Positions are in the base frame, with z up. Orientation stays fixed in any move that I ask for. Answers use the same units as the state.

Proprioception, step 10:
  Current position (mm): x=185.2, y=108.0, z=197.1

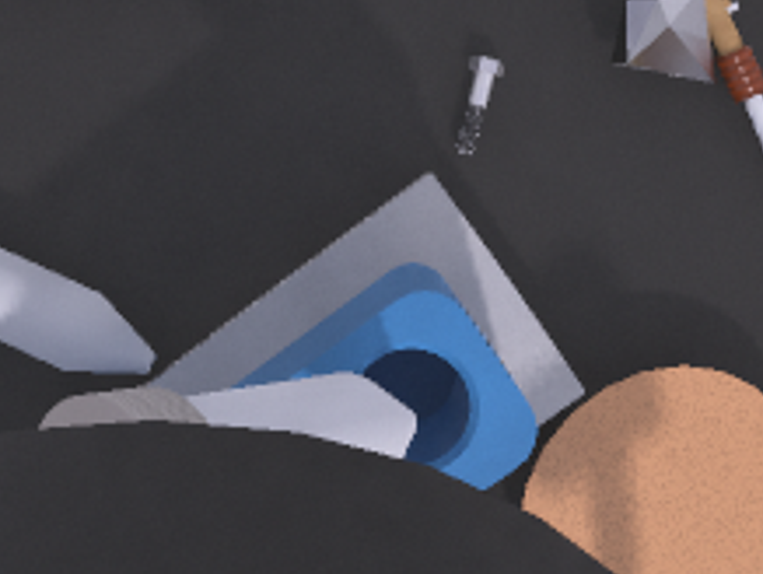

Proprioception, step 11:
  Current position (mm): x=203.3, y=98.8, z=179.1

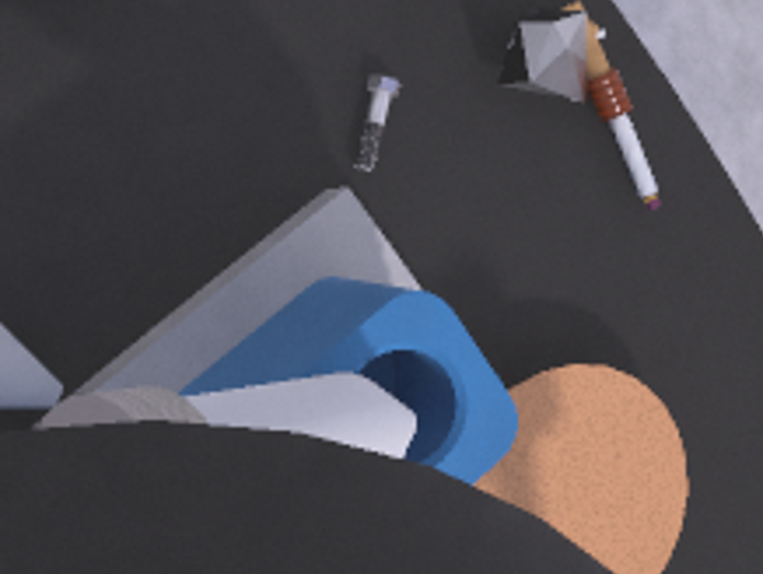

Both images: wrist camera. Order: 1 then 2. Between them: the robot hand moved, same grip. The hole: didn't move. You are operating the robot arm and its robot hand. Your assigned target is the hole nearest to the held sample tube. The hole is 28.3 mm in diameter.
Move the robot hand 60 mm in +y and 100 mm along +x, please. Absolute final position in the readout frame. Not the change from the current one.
x=303.3, y=158.8, z=179.1
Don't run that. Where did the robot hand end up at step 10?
x=185.2, y=108.0, z=197.1
